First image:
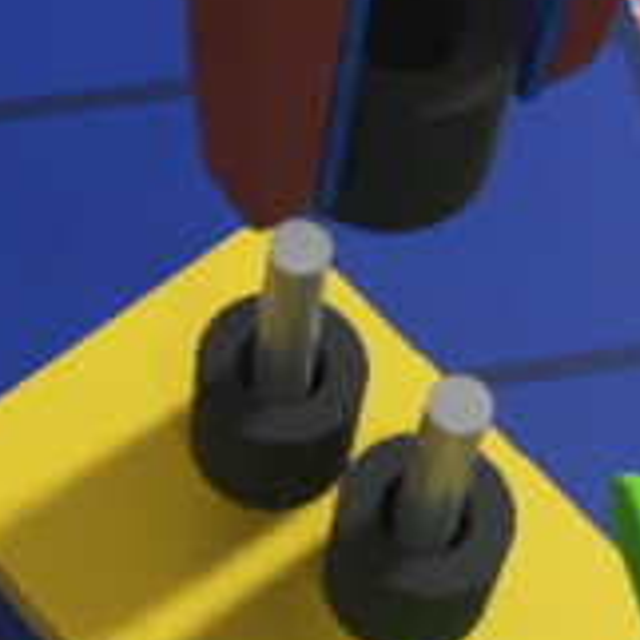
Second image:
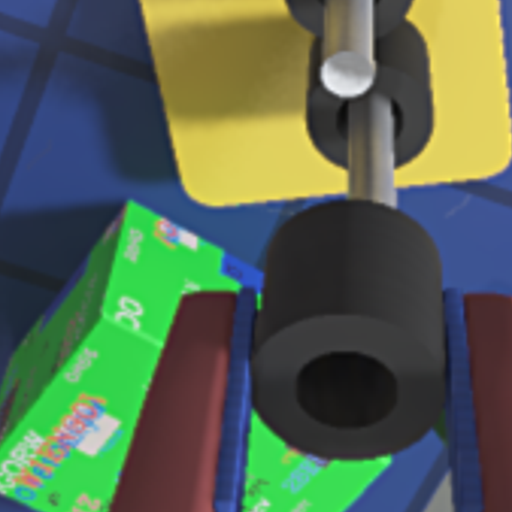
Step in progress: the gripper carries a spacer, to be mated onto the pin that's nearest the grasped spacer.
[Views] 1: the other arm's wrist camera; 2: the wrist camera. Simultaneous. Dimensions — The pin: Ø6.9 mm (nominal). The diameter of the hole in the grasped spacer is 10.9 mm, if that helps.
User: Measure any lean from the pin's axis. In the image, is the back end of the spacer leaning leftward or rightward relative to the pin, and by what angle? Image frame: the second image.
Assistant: Leftward, 2°
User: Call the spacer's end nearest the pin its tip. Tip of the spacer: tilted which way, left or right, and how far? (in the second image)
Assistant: 2° to the right
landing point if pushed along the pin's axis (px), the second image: [354, 127]
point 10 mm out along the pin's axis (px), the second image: [347, 115]
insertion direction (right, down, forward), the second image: [0.02, -0.42, 0.91]
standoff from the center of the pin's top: 28.9 mm
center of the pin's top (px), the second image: [347, 73]
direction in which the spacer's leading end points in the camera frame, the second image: [0.05, -0.44, 0.90]
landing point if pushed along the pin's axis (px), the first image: [351, 301]
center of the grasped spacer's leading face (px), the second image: [353, 268]
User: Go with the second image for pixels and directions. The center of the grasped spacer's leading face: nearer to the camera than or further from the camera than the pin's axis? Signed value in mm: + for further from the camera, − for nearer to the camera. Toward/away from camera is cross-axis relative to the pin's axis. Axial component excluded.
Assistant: 8.4
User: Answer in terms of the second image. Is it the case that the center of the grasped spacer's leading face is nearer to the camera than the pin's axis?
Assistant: no
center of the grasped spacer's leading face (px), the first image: [383, 141]
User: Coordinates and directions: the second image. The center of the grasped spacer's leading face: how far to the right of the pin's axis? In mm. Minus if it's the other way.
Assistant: 0.9
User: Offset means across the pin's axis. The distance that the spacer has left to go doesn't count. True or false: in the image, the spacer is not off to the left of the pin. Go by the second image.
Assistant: True
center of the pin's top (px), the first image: [299, 247]
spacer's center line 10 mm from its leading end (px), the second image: [349, 329]
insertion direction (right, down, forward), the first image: [-0.03, 0.51, 0.86]
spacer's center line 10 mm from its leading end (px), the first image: [394, 79]
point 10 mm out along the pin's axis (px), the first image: [307, 194]
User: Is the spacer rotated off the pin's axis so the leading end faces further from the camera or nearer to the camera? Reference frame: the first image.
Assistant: further
